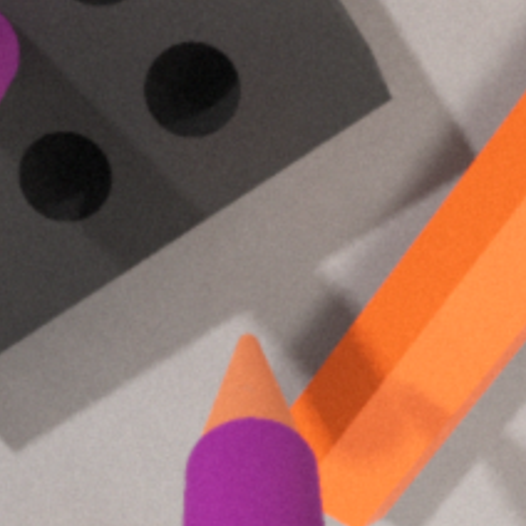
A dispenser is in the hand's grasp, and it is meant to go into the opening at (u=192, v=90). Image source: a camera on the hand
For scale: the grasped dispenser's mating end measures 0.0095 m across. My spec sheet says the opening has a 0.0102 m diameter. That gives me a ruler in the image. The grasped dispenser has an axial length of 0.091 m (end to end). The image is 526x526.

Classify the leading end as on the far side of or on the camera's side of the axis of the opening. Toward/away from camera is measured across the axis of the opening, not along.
far side
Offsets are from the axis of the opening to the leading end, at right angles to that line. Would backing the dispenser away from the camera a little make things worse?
Yes
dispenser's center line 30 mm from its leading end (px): [253, 519]
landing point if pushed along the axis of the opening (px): [244, 248]
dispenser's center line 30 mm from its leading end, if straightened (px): [254, 501]
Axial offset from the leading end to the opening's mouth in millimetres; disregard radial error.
Hard to tell when looking along the axis: probably 22 to 39 mm. A look from the side would settle it.
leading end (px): [248, 342]
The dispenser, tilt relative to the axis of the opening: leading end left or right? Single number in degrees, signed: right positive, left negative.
0
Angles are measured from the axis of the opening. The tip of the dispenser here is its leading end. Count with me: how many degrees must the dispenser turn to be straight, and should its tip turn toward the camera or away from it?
3 degrees, away from the camera.
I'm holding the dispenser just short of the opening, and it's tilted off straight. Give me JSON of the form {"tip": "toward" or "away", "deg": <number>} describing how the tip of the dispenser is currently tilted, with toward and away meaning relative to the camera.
{"tip": "toward", "deg": 3}
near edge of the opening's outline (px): [192, 41]
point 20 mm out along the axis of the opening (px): [188, 141]
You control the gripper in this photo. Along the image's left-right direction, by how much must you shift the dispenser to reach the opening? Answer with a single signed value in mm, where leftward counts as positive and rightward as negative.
+5.8 mm
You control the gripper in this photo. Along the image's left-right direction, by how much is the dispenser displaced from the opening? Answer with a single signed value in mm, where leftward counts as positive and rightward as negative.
-5.8 mm
